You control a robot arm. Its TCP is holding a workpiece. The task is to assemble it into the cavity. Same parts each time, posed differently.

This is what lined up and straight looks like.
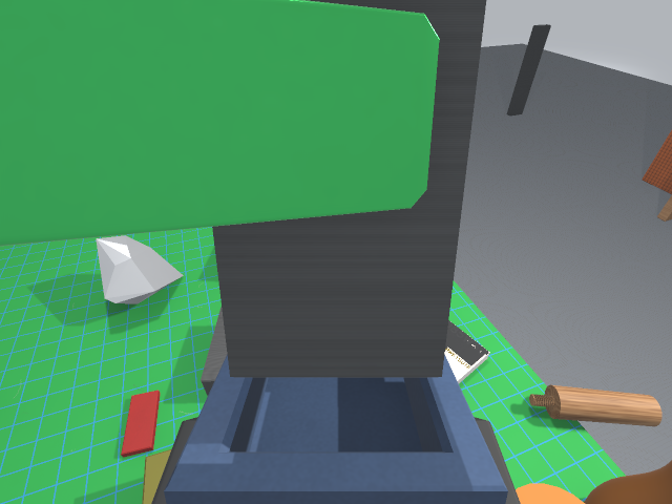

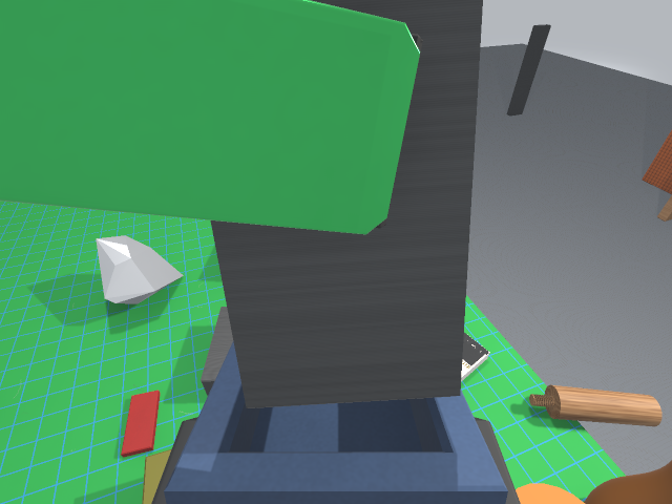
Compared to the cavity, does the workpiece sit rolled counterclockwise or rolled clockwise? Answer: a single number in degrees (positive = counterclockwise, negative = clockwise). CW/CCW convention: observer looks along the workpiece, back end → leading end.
0
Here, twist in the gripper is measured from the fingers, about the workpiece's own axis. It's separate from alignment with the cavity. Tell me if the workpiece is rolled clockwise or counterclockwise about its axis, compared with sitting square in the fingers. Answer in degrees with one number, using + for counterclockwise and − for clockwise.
10
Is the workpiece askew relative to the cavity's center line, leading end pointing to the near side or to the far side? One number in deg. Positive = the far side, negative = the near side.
0
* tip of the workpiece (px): (348,344)
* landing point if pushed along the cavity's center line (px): (348,381)
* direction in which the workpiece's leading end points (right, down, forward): [0.07, 0.94, 0.34]
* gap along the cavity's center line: 7.2 mm

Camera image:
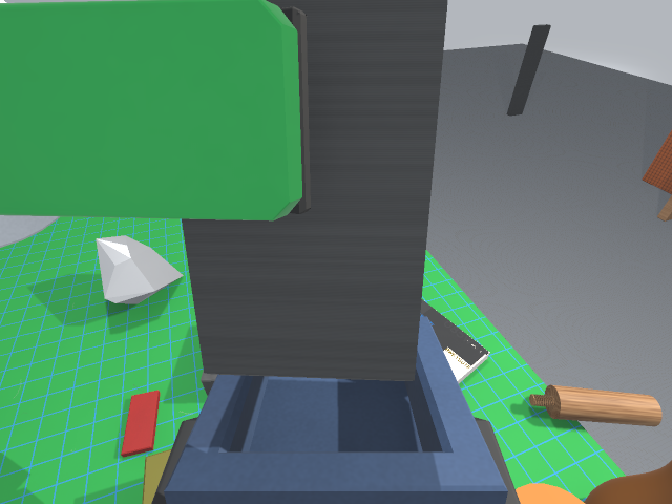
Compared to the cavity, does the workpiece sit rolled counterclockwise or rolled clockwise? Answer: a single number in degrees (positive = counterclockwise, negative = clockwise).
-3
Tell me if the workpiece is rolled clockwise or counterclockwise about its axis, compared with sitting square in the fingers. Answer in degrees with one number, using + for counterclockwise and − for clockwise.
22
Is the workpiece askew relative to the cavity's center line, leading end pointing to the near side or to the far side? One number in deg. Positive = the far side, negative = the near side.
0
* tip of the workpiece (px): (318,326)
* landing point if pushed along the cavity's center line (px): (319,375)
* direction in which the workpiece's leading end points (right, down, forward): [0.00, 0.94, 0.34]
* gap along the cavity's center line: 9.7 mm
